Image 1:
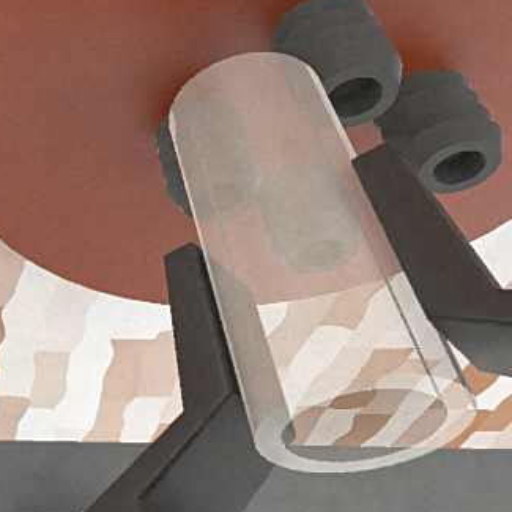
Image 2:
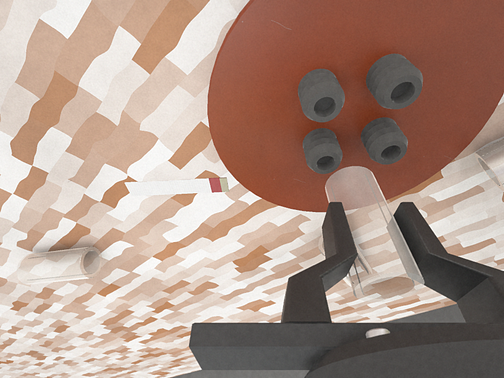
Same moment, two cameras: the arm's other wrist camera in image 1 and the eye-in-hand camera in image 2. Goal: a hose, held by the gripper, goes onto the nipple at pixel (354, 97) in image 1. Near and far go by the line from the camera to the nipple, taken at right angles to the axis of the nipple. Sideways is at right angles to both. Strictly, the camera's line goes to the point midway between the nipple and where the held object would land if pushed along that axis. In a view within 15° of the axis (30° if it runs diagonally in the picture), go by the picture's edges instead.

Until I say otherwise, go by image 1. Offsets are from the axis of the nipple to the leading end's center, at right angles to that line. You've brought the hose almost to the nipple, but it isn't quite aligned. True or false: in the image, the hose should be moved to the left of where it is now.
False

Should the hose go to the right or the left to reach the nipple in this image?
The right

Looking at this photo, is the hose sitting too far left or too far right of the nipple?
It's sitting too far left.
